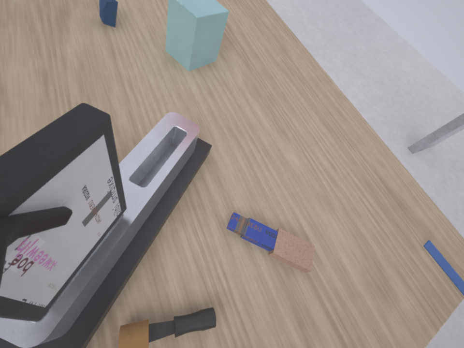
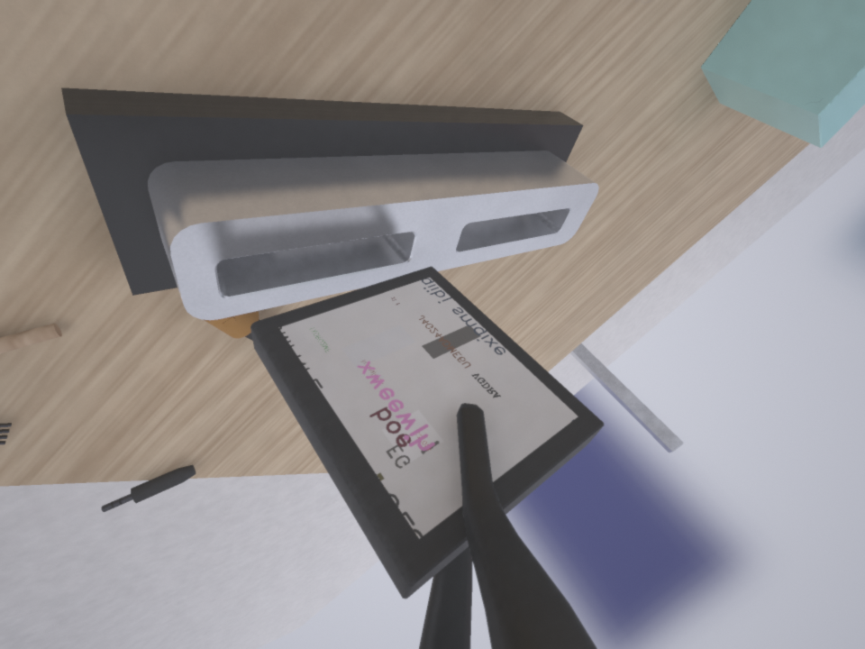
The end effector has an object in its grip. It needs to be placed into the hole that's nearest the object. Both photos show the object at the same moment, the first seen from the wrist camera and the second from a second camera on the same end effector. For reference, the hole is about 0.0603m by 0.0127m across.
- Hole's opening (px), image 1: (77, 254)
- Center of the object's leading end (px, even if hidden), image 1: (81, 250)
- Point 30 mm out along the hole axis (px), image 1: (57, 241)
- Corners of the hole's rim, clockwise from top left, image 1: (106, 203), (124, 213), (38, 323), (12, 311)
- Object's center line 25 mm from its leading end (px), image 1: (65, 232)
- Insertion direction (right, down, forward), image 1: [-0.30, 0.49, 0.82]
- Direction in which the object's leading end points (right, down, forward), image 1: [-0.29, 0.57, 0.77]
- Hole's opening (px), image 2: (328, 262)
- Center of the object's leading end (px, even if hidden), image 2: (353, 303)
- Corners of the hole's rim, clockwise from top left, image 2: (215, 262), (417, 231), (409, 262), (222, 299)
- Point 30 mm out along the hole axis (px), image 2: (374, 330)
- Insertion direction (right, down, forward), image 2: [-0.53, -0.68, 0.51]
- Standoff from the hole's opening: 14.1 mm
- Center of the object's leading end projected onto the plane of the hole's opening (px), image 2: (333, 273)
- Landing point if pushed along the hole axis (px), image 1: (87, 255)
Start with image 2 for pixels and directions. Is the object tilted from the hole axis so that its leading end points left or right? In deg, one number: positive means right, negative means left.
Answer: -5
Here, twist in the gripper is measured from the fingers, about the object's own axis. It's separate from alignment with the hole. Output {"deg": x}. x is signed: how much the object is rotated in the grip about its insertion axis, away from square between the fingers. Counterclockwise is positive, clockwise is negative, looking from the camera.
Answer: {"deg": 2}
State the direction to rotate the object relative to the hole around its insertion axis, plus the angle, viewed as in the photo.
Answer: clockwise, 2°
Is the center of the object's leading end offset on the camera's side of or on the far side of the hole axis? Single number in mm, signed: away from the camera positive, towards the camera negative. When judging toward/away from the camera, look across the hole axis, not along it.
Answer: 5.1
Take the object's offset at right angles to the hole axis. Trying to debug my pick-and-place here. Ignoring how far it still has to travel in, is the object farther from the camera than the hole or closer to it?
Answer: Farther
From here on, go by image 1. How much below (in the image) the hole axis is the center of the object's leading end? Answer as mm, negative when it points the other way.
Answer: 0.2
